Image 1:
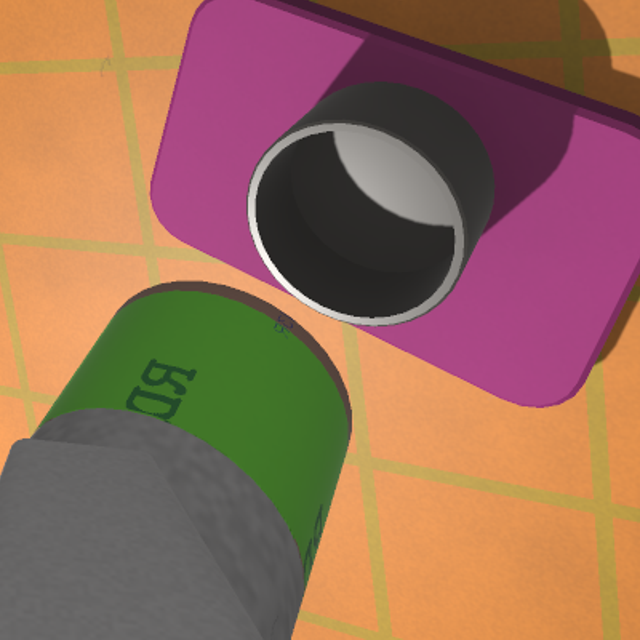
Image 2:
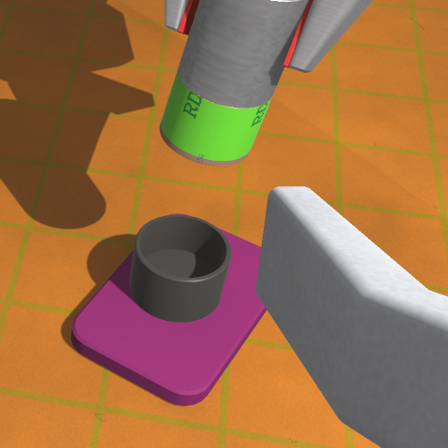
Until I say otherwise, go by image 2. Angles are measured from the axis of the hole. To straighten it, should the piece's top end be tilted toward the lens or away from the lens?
Toward the lens, 5 degrees.

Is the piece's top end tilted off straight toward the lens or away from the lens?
Away from the lens, 5 degrees.

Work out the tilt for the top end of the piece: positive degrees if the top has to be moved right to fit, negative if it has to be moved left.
-7°

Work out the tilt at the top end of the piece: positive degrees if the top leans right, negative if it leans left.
+7°

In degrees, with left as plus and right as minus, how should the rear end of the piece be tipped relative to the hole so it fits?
+7°
